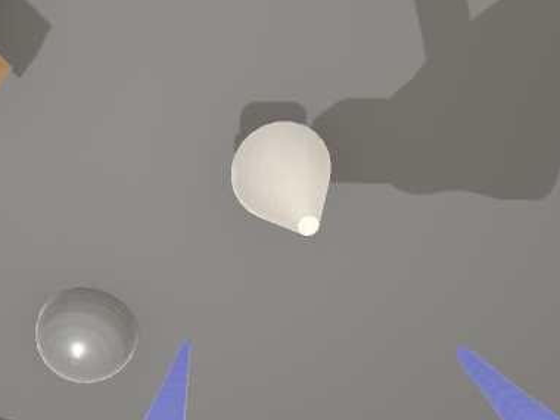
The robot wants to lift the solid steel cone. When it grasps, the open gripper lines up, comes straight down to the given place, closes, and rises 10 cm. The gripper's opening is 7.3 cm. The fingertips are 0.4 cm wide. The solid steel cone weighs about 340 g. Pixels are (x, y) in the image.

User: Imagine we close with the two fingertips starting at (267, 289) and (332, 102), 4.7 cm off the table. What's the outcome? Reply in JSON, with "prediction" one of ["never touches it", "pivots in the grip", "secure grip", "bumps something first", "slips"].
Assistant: {"prediction": "secure grip"}
